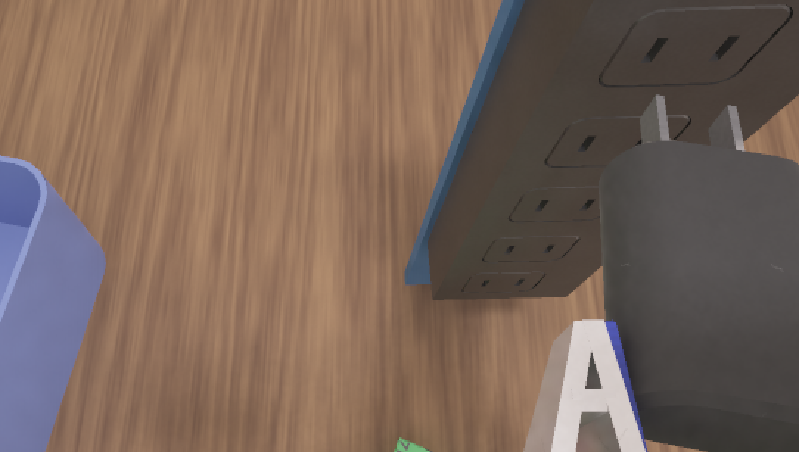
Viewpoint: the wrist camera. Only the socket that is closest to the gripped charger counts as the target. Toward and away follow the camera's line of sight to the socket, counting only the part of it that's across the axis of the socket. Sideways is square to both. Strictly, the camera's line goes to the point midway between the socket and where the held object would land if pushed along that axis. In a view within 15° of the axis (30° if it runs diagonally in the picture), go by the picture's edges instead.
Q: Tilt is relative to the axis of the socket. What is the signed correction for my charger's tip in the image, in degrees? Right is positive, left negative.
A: -3.6°

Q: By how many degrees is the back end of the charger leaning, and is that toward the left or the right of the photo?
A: 3.6°, toward the left.

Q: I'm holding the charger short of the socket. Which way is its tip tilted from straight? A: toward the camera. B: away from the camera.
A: B

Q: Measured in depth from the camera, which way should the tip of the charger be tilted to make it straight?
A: Toward the camera

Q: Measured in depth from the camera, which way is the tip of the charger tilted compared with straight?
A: Away from the camera

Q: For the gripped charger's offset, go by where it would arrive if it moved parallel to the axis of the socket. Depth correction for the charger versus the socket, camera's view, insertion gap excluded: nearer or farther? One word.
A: nearer

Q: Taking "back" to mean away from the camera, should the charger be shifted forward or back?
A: forward

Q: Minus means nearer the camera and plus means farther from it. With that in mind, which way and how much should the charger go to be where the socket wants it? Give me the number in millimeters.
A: -4.4 mm

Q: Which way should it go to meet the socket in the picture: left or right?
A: Right

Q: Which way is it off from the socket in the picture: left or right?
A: Left
